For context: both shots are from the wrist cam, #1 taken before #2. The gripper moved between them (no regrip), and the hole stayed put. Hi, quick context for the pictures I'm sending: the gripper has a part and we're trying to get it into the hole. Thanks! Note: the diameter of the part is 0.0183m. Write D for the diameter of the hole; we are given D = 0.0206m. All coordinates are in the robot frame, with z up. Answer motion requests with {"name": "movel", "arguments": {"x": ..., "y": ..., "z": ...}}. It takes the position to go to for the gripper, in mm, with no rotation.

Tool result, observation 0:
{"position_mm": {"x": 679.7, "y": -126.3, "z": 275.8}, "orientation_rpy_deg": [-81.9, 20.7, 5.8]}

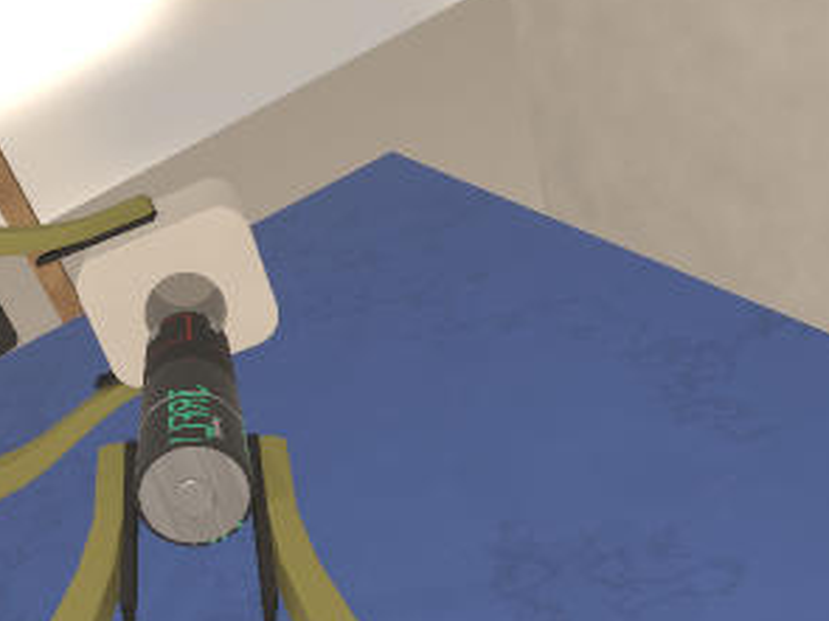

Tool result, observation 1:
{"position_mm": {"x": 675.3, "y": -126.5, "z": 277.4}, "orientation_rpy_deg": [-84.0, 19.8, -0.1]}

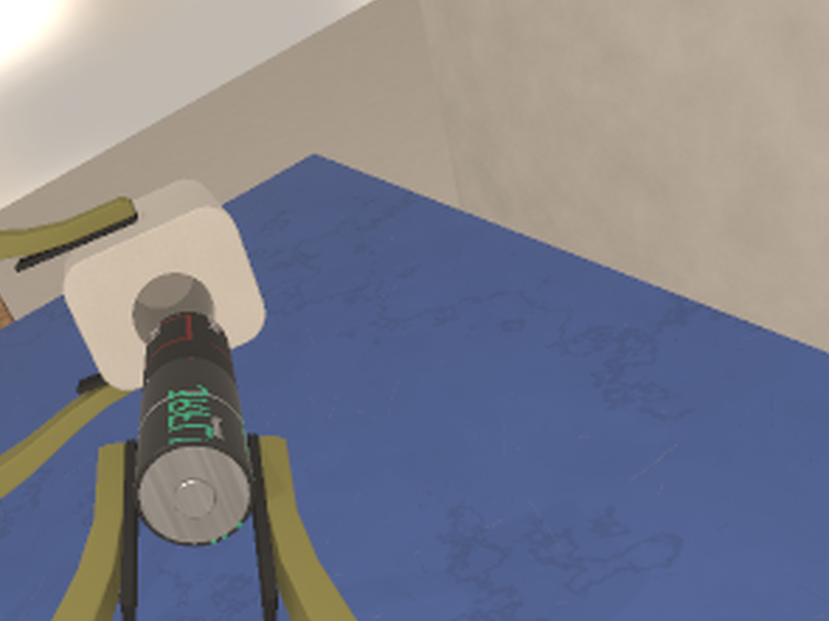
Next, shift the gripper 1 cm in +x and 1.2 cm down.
{"name": "movel", "arguments": {"x": 685.3, "y": -126.5, "z": 265.4}}
